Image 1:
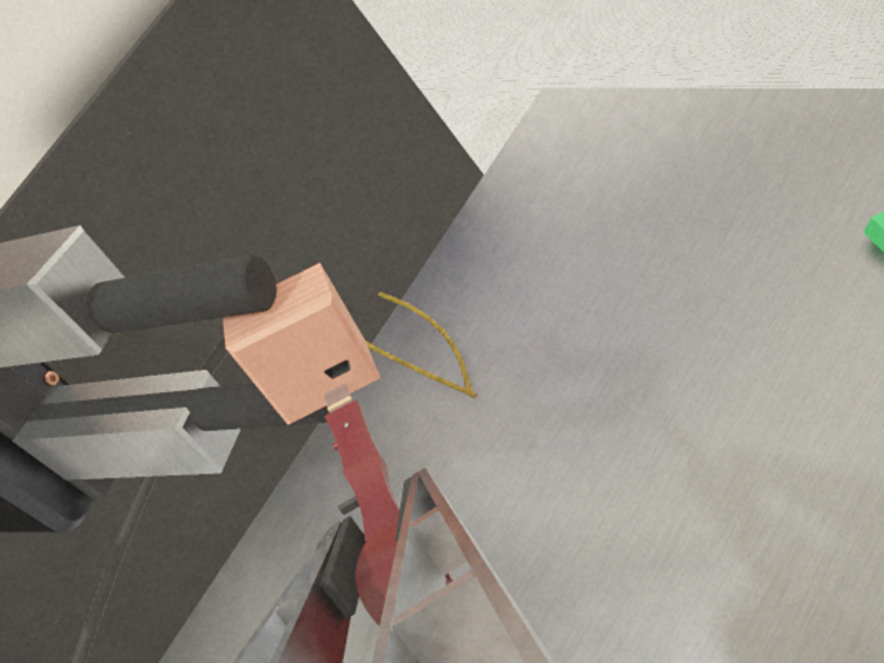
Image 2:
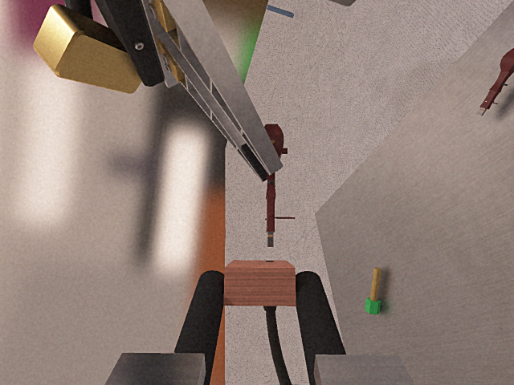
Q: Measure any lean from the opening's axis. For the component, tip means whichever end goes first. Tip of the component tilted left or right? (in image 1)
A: Left
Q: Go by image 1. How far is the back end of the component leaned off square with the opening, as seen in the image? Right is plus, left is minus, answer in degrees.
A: 2°
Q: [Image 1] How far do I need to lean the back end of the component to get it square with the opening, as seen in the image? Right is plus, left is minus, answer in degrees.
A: -2°
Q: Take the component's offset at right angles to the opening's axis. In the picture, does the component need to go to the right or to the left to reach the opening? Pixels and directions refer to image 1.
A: It needs to go to the right.
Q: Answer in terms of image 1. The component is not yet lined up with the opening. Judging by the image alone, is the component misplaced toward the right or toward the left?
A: Toward the left
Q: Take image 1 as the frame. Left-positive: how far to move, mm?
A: -2 mm
